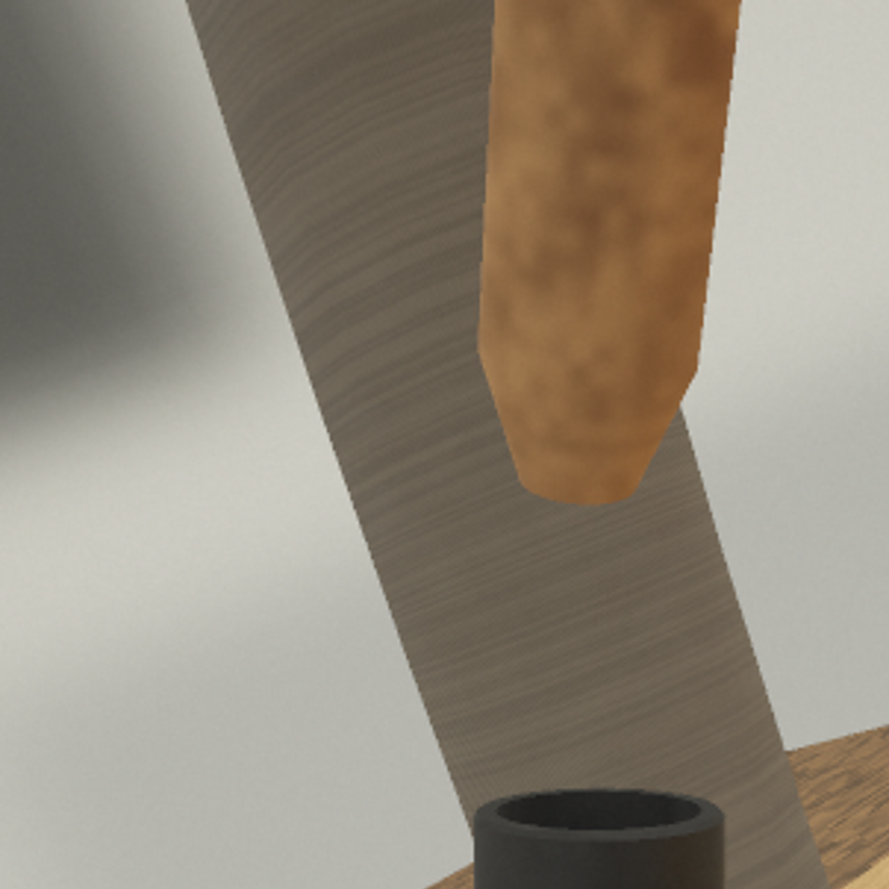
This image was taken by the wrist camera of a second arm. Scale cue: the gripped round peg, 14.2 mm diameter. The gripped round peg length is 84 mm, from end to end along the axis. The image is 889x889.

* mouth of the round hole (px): (599, 809)
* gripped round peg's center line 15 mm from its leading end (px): (597, 252)
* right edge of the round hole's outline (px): (701, 809)
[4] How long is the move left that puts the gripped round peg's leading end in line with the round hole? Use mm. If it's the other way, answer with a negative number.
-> -1.4
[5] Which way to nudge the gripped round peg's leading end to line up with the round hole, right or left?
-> right
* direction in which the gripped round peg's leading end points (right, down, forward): [-0.09, 0.83, 0.55]
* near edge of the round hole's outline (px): (599, 830)
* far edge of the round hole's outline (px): (598, 791)
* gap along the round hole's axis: 22.9 mm
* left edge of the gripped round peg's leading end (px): (519, 477)
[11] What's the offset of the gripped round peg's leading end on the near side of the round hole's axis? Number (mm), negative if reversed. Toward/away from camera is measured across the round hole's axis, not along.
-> 2.8
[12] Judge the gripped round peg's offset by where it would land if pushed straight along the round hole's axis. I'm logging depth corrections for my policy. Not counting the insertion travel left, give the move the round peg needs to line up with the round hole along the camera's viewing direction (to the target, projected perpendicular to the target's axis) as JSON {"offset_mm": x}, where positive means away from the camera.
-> {"offset_mm": 2.8}
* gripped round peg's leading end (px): (577, 481)
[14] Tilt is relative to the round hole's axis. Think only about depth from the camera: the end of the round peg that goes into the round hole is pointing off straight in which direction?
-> Away from the camera
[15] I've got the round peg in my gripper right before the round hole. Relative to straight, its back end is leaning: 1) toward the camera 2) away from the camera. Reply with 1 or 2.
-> 1
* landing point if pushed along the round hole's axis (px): (579, 817)
